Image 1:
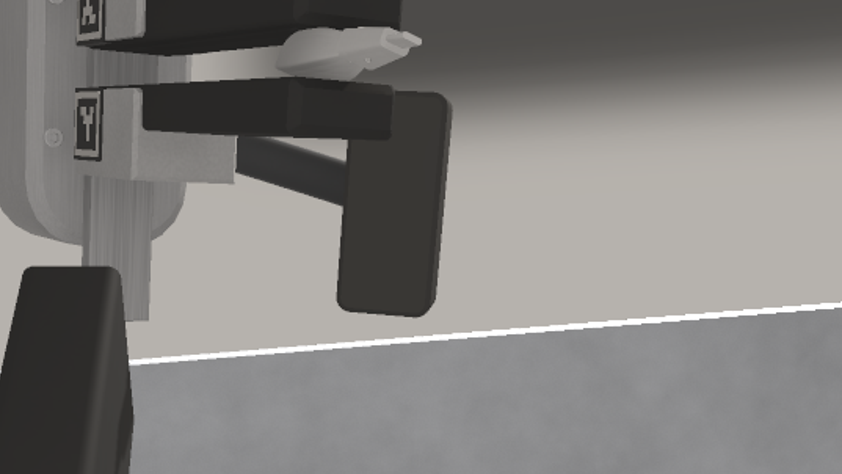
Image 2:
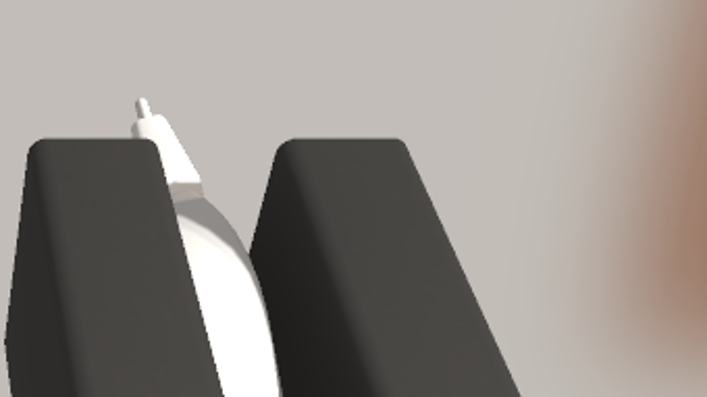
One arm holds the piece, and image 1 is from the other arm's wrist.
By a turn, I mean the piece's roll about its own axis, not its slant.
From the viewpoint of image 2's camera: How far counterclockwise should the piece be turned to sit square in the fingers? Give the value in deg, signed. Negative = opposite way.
-18

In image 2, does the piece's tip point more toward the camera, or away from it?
away
